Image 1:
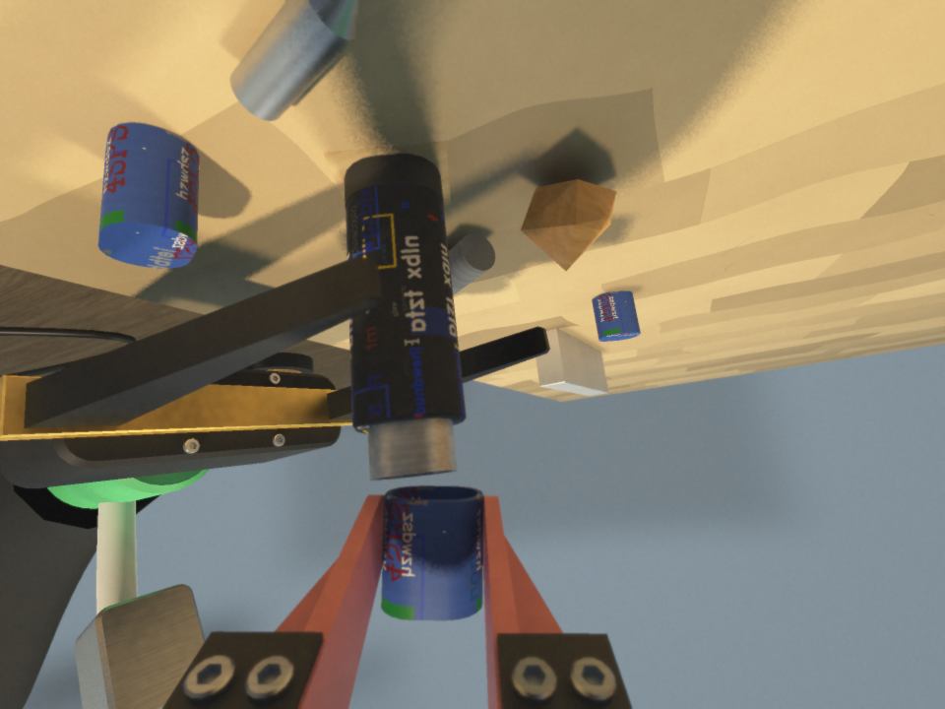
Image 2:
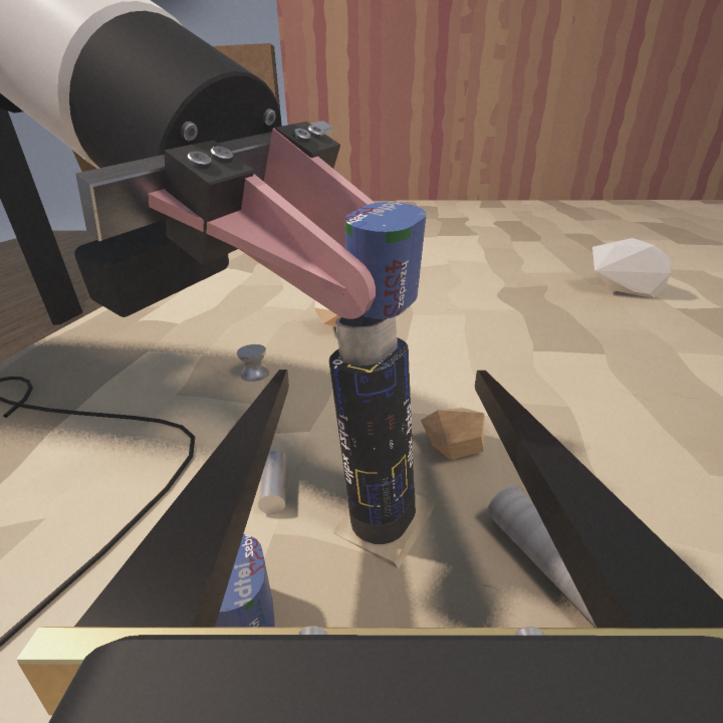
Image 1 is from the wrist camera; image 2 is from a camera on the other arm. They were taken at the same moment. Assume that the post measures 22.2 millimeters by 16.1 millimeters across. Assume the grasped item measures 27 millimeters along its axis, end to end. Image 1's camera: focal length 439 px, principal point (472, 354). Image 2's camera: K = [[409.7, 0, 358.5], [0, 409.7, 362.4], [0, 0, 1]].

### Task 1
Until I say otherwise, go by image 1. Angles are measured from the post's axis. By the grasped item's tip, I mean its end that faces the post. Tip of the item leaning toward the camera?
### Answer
Yes
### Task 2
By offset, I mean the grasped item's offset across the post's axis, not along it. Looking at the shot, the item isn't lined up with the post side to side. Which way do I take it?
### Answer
Left
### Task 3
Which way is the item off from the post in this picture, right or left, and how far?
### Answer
Right, 4.9 mm
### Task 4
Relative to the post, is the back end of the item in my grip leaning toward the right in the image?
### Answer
No
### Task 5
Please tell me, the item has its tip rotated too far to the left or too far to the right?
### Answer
Too far to the right.
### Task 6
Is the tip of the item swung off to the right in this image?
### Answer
Yes.
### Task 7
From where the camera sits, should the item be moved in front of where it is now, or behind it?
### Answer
in front
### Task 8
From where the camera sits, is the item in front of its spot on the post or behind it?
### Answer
behind
